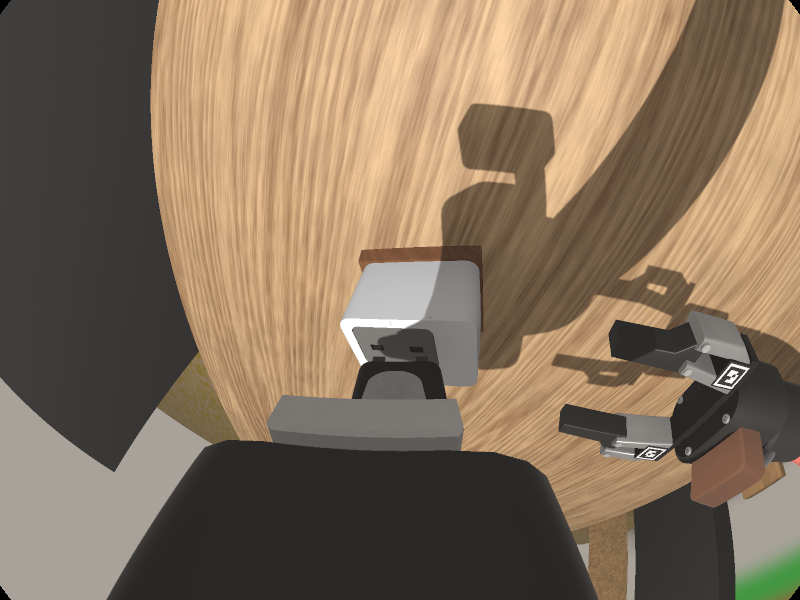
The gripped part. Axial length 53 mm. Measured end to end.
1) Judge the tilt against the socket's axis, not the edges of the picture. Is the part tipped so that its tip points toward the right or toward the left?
Its tip points toward the left.
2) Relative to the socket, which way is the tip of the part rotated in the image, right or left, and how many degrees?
Left, 6 degrees
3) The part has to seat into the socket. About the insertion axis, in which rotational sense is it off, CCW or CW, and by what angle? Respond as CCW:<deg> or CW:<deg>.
CW:8
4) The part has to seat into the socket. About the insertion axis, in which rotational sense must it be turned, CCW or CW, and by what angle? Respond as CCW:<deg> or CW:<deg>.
CCW:8
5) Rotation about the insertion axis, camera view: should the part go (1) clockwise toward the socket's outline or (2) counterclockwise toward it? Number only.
2
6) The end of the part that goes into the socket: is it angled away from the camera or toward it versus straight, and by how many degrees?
Away from the camera, 30°
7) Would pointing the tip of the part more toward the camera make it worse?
No
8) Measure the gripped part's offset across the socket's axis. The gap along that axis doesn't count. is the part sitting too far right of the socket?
yes
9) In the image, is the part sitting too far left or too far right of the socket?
Right
